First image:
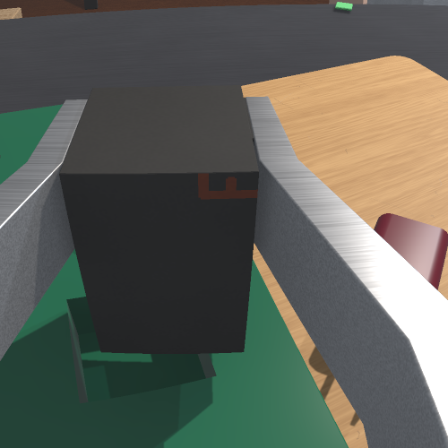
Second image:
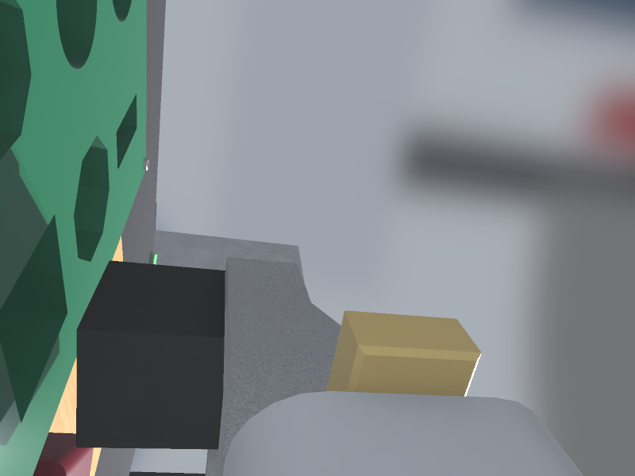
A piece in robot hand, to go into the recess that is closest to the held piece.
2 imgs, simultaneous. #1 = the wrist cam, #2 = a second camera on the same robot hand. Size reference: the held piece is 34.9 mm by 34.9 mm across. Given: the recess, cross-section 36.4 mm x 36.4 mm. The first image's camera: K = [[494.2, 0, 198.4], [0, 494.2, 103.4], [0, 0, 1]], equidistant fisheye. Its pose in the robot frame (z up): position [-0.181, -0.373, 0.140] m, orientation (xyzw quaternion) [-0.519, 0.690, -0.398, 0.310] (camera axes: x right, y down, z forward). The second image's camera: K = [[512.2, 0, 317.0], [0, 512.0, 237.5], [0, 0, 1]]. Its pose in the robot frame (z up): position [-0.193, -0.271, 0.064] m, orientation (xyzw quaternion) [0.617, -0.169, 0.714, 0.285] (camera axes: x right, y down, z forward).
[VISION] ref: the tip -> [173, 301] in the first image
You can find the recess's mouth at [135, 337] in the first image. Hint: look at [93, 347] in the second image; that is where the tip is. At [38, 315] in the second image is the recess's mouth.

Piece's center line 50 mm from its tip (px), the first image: [163, 143]
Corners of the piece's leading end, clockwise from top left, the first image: [115, 255], [234, 254], [243, 352], [100, 352]
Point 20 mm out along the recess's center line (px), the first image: [127, 293]
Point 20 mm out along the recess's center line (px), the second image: [123, 322]
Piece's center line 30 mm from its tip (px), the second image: [208, 353]
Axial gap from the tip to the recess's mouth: 1.2 cm
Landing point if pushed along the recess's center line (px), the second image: [45, 344]
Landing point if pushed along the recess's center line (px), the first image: [175, 326]
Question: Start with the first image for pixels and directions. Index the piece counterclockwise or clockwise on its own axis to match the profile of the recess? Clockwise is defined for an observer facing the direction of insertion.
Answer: Counterclockwise
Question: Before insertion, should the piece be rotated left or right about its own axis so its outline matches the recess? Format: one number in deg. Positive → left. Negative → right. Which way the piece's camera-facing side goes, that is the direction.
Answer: -15
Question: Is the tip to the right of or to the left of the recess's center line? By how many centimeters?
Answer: Right, 1.2 cm
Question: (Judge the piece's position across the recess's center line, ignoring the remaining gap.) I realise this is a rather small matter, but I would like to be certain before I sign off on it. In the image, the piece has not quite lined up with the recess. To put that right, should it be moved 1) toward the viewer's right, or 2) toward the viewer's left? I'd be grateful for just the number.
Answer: 2
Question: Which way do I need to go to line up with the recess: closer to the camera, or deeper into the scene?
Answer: Closer to the camera.
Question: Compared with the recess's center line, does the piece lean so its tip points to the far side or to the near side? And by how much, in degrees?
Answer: Near side, 2 degrees
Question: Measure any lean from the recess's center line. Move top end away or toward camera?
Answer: toward
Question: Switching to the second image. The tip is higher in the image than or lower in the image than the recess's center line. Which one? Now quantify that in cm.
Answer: Lower, 0.7 cm
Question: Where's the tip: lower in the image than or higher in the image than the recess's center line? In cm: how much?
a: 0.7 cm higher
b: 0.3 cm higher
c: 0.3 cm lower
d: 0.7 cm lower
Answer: d
